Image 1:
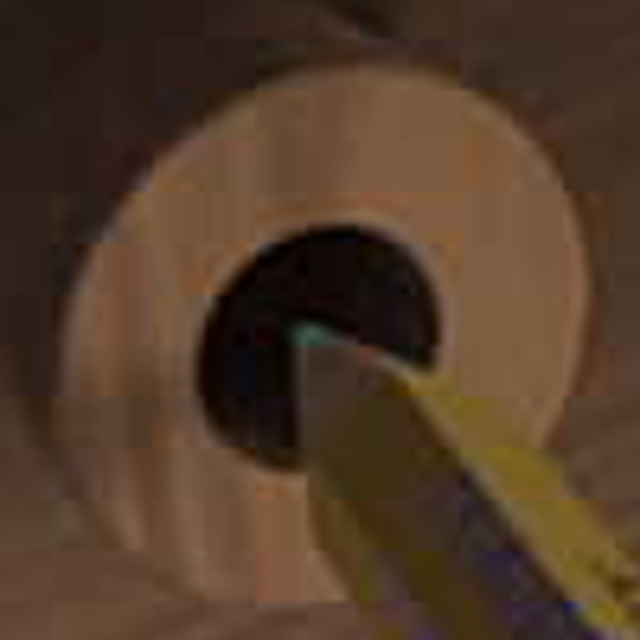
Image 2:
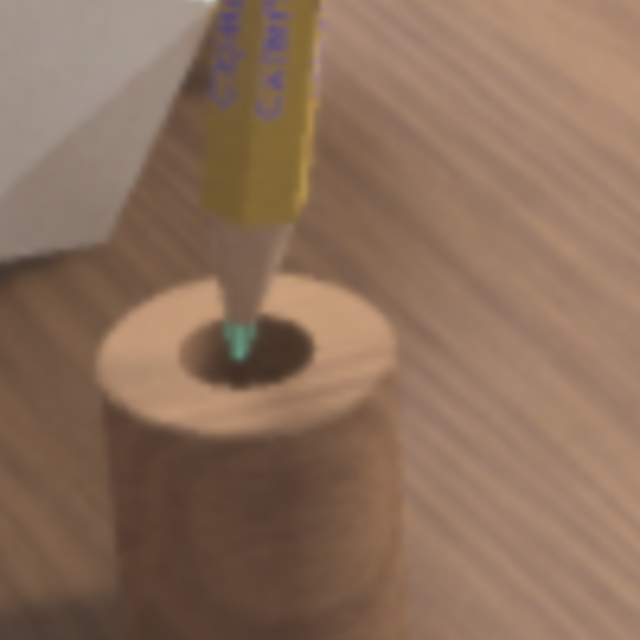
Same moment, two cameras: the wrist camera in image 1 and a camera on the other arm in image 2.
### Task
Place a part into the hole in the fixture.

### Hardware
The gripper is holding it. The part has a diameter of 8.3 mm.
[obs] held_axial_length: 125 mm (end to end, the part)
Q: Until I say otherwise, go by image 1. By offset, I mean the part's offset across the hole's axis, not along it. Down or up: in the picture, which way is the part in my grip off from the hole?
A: up
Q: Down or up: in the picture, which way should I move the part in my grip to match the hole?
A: down
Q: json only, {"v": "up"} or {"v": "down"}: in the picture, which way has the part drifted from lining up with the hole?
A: {"v": "up"}
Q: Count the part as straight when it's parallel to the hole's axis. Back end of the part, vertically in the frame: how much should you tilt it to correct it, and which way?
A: 9°, up
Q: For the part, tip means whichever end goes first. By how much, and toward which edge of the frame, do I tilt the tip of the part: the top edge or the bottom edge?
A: 9° toward the bottom edge
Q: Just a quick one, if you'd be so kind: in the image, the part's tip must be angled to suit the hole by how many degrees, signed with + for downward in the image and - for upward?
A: +9°
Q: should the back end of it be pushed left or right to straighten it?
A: left
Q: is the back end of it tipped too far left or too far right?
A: right
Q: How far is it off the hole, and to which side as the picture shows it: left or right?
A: 0.9 mm to the left
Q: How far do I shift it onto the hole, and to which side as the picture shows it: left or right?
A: 0.9 mm to the right
